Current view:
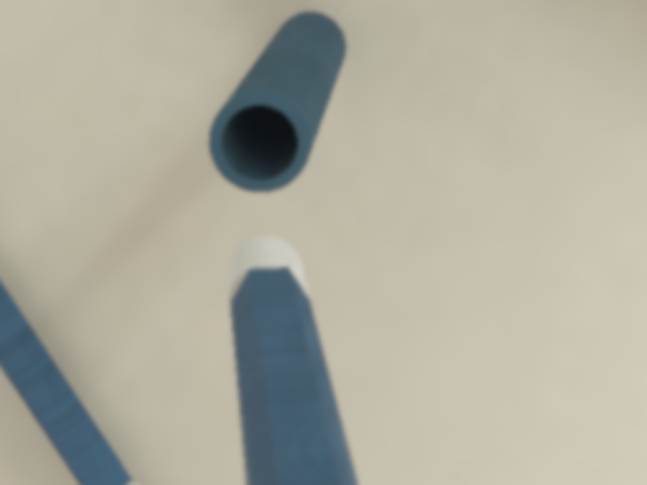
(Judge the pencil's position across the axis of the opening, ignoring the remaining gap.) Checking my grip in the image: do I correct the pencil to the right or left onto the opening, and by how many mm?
Left, 1 mm
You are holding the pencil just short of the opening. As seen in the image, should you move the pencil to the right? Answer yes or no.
No
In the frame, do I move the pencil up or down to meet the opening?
up
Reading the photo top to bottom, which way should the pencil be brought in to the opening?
Toward the top
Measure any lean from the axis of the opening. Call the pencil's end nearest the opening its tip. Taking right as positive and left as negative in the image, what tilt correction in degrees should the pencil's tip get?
8°
